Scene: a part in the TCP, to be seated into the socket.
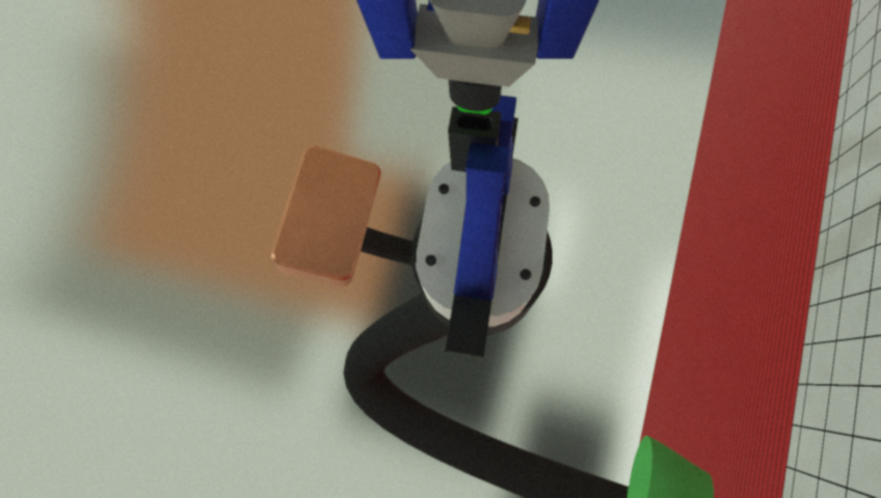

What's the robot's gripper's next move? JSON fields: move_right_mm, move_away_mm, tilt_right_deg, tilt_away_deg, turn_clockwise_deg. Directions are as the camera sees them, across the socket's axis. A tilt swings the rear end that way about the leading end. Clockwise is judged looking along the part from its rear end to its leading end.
{"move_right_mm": 0.1, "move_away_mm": 0.0, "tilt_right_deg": 0, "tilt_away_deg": 0, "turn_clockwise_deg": 0}
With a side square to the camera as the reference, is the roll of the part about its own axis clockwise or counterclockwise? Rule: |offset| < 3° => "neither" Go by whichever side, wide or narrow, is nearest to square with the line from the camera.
clockwise
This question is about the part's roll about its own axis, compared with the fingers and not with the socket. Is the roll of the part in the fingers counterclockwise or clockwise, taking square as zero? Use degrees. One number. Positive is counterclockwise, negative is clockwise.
-8
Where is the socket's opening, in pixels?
(474, 122)
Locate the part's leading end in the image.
(474, 106)
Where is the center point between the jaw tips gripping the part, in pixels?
(476, 36)
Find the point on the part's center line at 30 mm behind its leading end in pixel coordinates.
(476, 22)
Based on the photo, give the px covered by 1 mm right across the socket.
3.7
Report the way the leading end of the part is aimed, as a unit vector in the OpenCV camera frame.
[0.03, 0.26, 0.97]
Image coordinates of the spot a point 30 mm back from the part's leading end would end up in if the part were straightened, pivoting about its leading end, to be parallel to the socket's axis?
(475, 22)
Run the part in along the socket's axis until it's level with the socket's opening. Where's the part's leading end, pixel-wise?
(474, 121)
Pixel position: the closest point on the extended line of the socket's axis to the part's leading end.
(474, 107)
